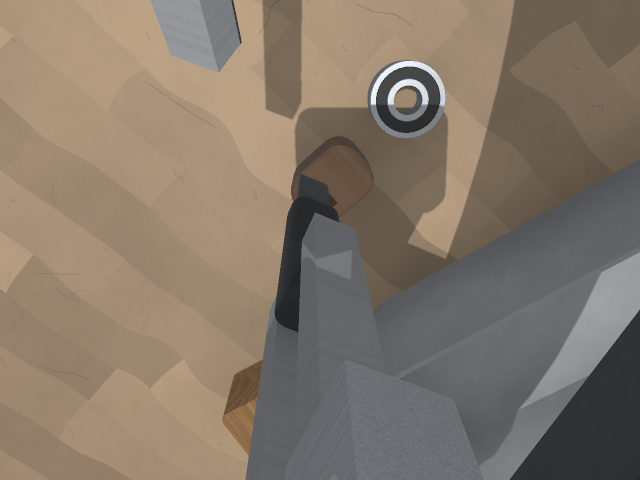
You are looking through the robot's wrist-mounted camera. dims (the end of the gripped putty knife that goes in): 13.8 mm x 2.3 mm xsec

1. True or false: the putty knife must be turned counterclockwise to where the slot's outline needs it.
False

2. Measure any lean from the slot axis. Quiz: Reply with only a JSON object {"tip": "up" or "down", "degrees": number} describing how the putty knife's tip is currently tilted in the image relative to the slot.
{"tip": "up", "degrees": 5}

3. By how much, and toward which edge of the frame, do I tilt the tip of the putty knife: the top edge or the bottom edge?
5° toward the bottom edge

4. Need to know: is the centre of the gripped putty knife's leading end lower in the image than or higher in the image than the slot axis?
higher

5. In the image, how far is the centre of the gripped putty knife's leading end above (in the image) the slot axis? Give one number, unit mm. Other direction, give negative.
8.7

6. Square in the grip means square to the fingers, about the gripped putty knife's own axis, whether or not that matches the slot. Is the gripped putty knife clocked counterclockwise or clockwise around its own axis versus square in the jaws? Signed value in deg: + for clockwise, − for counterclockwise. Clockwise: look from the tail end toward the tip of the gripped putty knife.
0
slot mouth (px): [323, 193]
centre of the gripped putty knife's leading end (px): [313, 180]
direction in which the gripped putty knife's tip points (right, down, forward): [-0.01, -0.41, 0.91]

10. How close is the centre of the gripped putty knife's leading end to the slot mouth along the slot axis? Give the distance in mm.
Unclear when looking along the axis: probably 0 to 21 mm. A look from the side would help.
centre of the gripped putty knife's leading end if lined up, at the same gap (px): [323, 198]
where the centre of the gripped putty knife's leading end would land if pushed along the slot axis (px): [313, 176]
